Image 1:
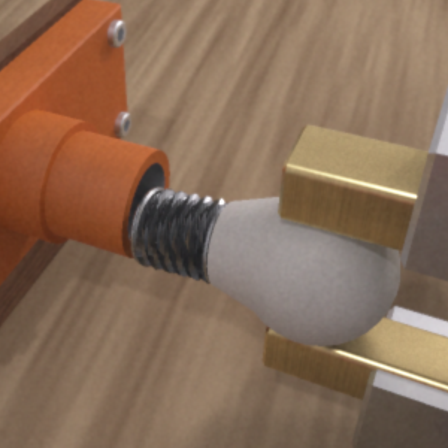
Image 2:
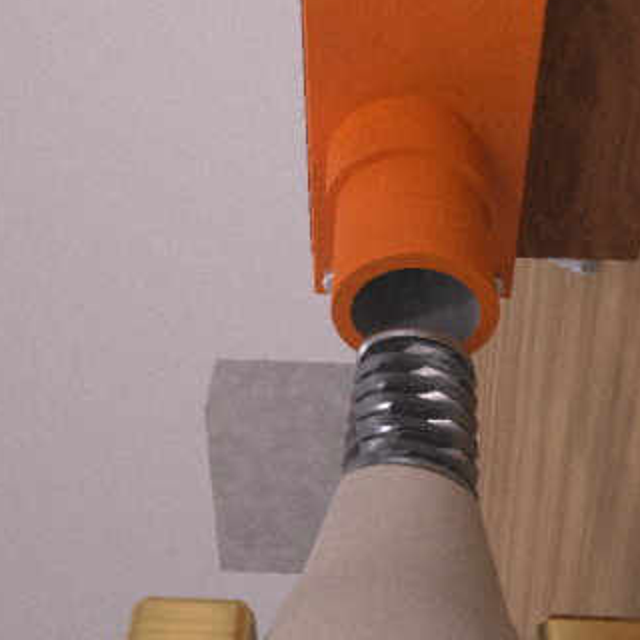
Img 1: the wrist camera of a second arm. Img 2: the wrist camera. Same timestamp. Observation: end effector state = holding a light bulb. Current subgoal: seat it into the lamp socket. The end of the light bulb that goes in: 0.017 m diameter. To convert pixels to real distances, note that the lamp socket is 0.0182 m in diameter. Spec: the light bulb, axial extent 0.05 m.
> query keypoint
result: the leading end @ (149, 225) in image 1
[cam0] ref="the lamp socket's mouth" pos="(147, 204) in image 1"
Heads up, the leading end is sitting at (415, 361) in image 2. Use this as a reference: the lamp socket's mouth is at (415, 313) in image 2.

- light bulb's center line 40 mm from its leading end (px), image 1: (343, 272)
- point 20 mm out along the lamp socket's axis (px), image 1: (236, 230)
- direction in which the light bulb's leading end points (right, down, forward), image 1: [-0.87, -0.19, 0.45]
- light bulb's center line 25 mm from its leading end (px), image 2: (403, 593)
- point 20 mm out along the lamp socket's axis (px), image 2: (425, 475)
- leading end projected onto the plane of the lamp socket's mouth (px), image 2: (414, 340)
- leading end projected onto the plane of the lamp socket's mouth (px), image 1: (135, 221)

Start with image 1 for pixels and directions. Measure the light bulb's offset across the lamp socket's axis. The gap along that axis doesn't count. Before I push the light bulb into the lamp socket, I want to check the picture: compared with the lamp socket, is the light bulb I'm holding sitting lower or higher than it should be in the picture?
lower

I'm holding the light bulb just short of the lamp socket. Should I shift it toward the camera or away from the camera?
I should shift it away from the camera.

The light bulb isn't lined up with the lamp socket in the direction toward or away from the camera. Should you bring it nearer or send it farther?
Farther

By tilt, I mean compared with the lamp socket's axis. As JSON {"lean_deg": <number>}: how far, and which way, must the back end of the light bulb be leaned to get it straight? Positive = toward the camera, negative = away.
{"lean_deg": -6}

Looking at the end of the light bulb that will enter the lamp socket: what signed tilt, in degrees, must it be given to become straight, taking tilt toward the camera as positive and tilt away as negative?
6°

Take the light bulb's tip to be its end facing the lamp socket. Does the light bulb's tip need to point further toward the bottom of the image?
No

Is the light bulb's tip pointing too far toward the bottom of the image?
Yes

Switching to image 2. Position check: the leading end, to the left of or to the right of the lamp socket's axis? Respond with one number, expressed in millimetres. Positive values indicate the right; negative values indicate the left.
0

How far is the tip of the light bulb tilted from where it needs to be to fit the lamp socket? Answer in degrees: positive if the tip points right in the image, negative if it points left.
+7°
